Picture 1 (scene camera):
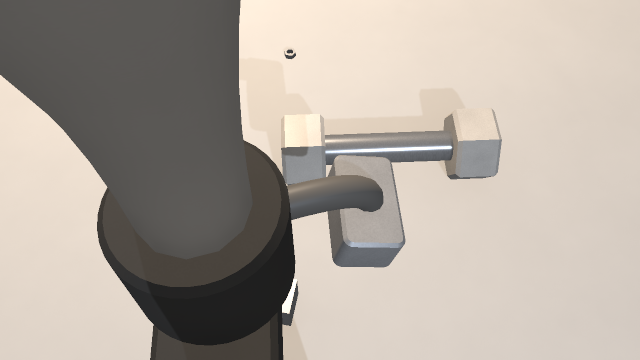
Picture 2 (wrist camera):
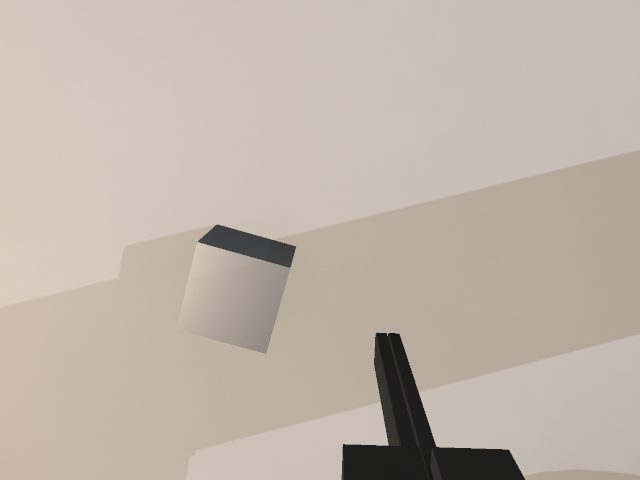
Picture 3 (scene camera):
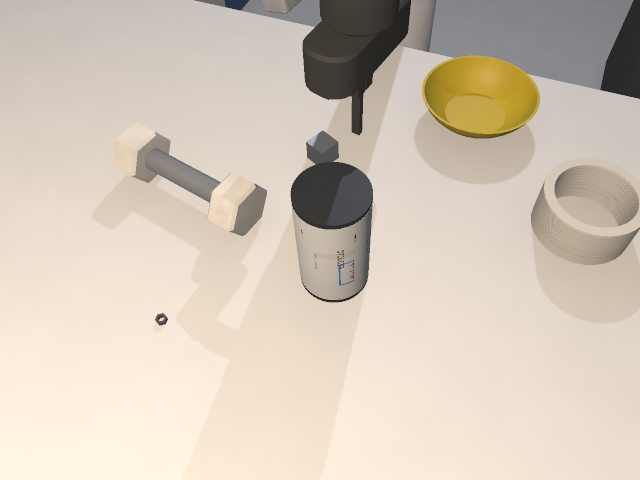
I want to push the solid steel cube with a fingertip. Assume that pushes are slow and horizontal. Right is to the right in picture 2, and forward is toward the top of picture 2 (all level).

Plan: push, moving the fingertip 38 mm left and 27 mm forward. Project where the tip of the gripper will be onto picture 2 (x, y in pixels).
(256, 258)

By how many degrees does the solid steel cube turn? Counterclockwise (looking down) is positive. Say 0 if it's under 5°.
32

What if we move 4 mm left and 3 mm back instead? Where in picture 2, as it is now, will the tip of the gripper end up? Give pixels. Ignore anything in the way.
(371, 358)

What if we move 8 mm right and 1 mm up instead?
(415, 350)
